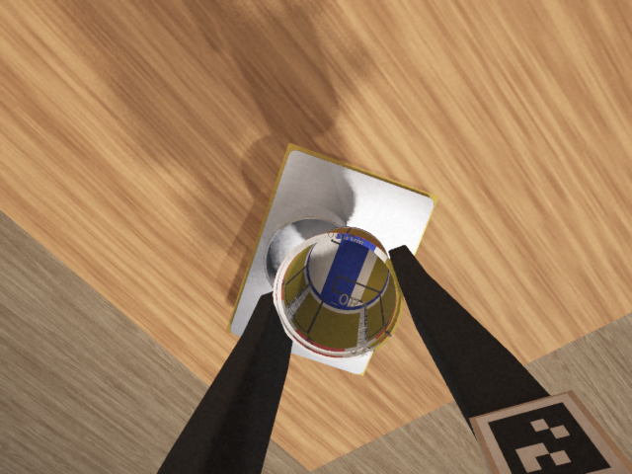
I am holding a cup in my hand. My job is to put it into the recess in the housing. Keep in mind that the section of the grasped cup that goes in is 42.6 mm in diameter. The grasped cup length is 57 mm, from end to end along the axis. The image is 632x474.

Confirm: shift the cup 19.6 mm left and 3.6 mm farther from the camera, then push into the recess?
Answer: No. Swing the cup's back end 8 degrees right and 7 degrees farther from the camera, pivoting on its leading end. Then make that move, and guide it straight in.
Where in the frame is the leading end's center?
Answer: (347, 267)
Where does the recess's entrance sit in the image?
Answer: (311, 263)
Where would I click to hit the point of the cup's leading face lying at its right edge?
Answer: (389, 263)
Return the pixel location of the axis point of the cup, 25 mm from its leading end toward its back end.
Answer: (343, 278)
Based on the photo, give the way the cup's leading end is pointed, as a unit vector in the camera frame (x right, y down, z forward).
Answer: [0.16, -0.11, 0.98]
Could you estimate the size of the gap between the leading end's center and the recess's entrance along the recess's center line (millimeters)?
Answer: 27.0
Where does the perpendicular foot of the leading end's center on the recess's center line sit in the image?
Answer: (310, 278)
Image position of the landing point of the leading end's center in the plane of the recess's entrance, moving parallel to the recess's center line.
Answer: (344, 253)
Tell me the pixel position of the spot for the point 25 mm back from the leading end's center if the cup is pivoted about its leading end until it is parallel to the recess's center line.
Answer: (352, 284)
